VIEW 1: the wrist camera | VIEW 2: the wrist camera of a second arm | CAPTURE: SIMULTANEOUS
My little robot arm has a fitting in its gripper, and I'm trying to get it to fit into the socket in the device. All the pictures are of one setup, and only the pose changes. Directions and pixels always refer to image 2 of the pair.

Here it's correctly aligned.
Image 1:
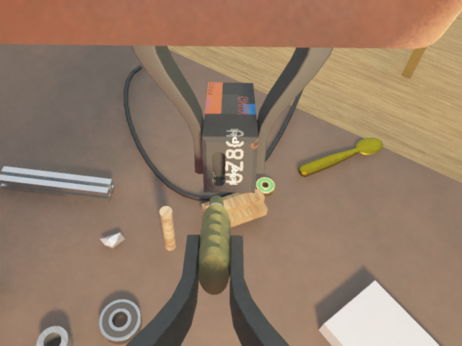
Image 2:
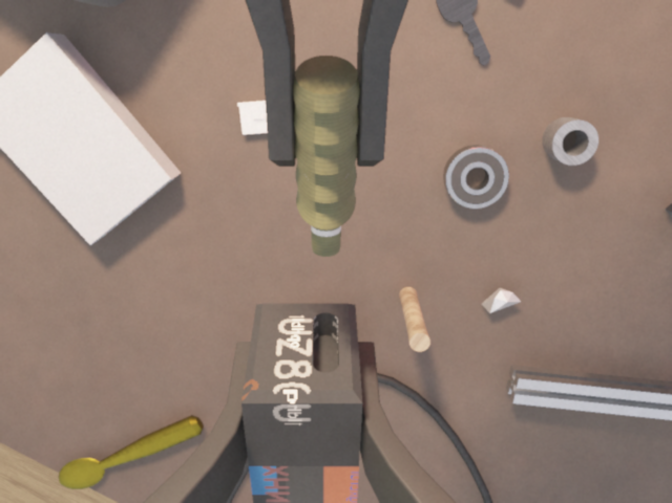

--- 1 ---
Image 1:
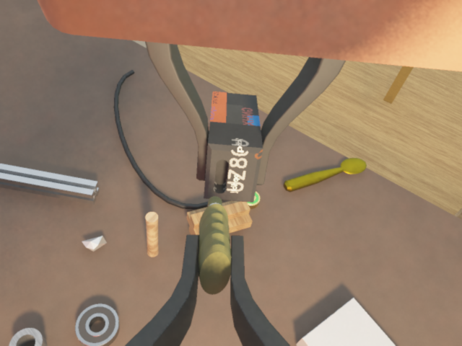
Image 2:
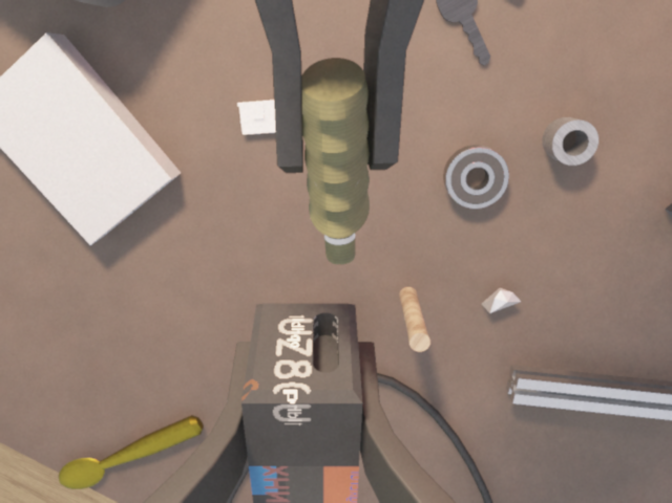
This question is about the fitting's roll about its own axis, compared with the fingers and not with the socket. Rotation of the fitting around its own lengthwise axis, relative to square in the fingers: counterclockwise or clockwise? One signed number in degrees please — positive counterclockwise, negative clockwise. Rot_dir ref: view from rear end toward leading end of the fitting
-6

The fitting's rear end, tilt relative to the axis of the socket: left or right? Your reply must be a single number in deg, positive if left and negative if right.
+3
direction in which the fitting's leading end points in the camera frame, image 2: [0.06, 0.81, 0.58]

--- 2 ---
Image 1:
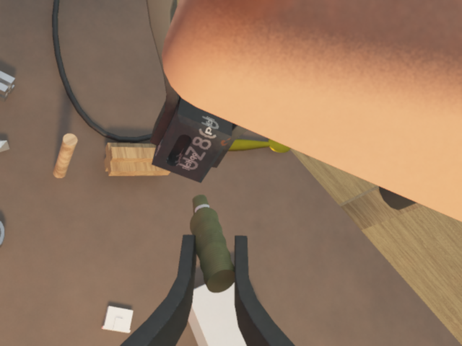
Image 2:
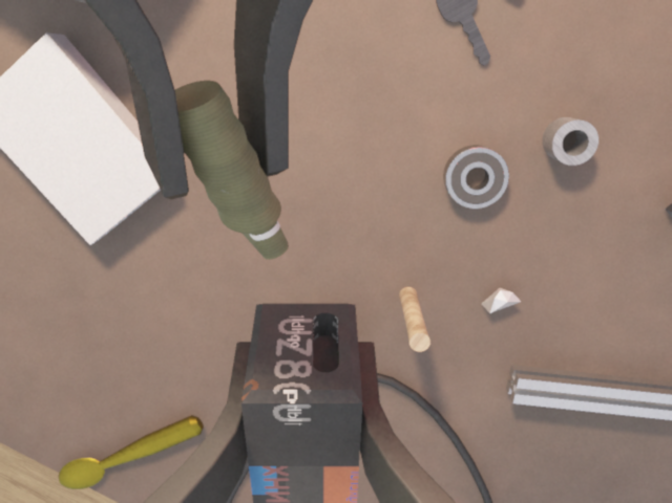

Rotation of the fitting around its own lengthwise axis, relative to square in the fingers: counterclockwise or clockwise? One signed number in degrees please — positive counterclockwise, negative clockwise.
-2

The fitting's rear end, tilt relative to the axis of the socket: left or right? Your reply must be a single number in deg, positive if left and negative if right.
+21
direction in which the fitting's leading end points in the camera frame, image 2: [0.36, 0.78, 0.51]

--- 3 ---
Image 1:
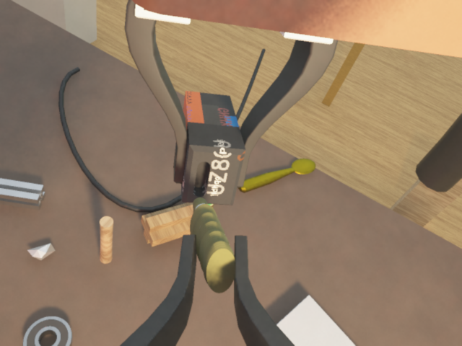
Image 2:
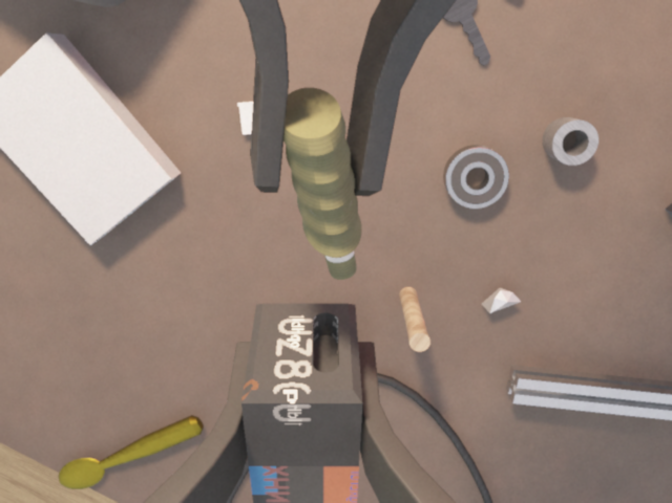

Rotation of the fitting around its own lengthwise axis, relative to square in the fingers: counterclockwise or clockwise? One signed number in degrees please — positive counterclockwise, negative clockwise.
+1

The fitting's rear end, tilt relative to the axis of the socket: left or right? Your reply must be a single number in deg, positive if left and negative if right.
+10
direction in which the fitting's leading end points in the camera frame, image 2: [0.17, 0.77, 0.61]

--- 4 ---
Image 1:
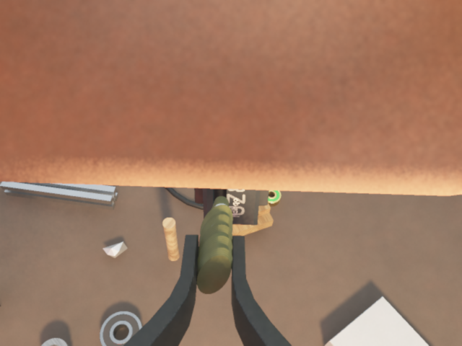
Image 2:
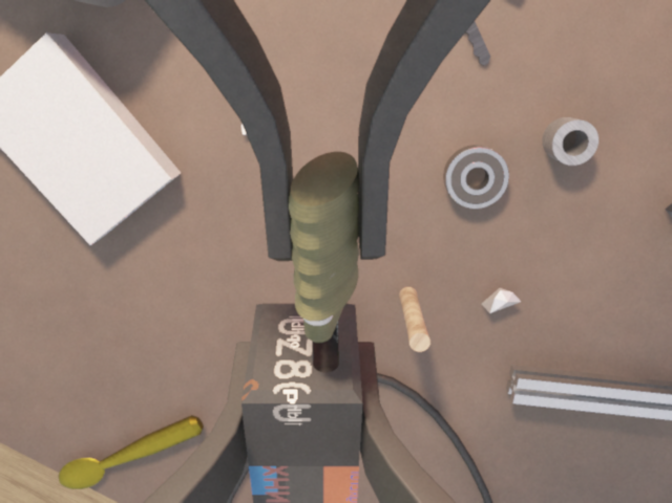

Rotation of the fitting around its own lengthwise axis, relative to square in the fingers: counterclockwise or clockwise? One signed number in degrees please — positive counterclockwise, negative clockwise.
-17

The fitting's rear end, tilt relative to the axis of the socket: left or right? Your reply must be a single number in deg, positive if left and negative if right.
+1
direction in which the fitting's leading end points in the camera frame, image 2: [0.02, 0.82, 0.57]
